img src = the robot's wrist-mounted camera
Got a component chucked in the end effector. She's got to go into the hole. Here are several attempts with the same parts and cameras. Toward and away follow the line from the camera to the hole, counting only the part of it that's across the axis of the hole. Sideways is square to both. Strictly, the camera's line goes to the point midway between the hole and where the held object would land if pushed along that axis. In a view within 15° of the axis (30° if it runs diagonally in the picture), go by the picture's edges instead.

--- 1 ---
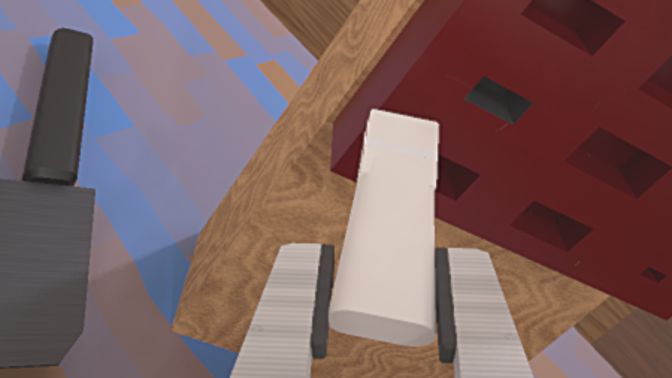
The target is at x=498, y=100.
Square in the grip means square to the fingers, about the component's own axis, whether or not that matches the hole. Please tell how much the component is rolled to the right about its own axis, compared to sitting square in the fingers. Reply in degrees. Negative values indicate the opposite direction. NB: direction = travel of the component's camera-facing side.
+9

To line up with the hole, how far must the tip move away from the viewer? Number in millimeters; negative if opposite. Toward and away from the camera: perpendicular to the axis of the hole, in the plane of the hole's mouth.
+9.2

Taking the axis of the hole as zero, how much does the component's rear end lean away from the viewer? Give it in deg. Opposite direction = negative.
+10

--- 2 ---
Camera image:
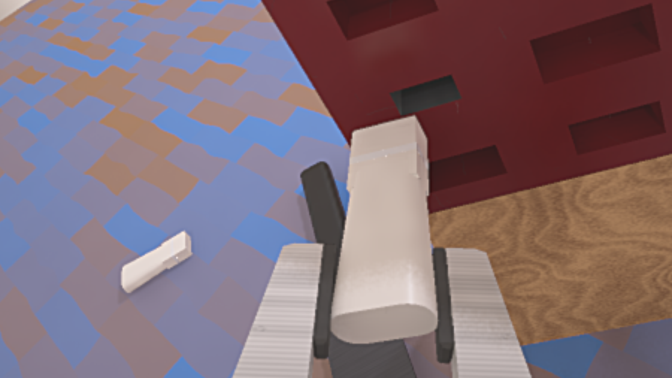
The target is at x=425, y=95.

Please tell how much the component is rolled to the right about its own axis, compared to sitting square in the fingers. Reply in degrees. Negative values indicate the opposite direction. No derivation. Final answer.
-23

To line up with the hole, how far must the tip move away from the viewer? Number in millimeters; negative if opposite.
+0.5

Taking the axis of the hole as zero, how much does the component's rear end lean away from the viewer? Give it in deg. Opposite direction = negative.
+1

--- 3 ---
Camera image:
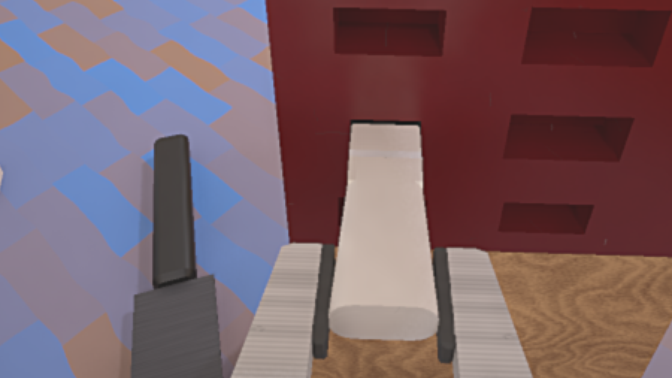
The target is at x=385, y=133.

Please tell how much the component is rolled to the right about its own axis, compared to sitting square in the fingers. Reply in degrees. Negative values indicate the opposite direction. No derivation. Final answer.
0

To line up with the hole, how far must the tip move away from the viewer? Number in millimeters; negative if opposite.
0.0

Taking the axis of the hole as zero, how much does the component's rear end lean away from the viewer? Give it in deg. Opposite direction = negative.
0

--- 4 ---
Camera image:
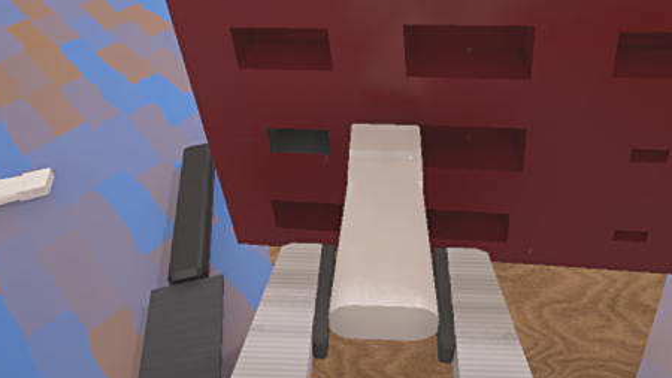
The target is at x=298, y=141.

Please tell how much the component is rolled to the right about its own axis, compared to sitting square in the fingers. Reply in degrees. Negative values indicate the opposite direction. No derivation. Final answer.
0

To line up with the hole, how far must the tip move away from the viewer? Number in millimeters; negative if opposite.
+11.8

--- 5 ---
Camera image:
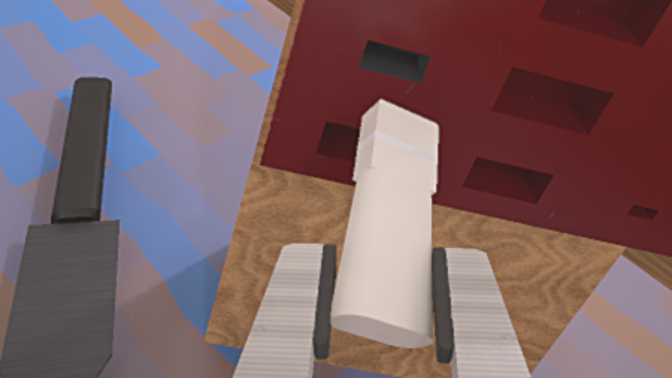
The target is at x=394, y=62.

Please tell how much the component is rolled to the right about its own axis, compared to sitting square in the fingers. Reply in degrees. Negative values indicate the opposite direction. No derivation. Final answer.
+30

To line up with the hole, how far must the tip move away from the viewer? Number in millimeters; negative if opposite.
-3.5

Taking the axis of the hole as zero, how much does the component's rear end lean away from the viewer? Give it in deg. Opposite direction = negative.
+16

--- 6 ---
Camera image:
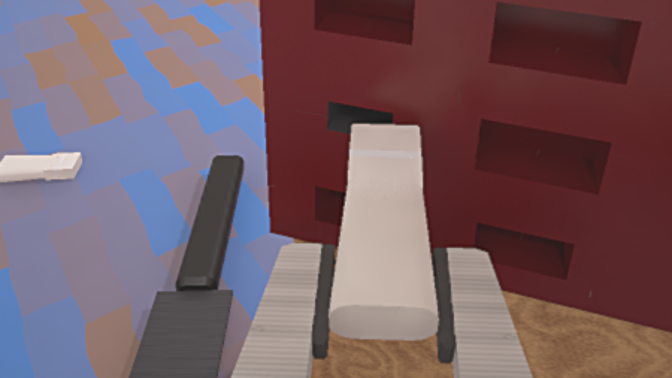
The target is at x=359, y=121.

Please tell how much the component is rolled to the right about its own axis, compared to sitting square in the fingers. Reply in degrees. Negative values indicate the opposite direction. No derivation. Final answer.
0

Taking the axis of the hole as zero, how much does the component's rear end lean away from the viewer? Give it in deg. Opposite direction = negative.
+4

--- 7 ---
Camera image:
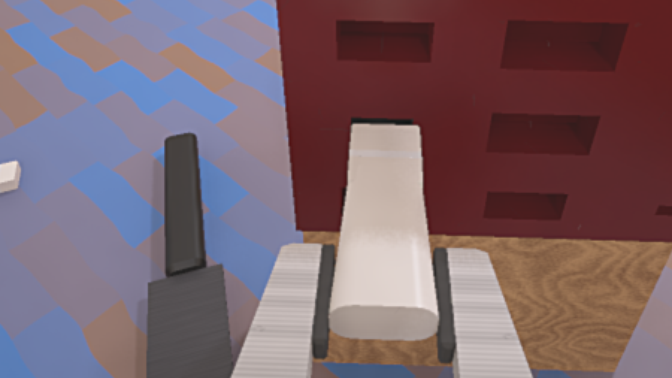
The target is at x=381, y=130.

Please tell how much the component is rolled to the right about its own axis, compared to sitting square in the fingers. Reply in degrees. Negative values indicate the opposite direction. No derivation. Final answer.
0

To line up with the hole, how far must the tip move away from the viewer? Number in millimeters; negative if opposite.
+9.4

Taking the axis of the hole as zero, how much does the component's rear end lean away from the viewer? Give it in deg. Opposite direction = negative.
0
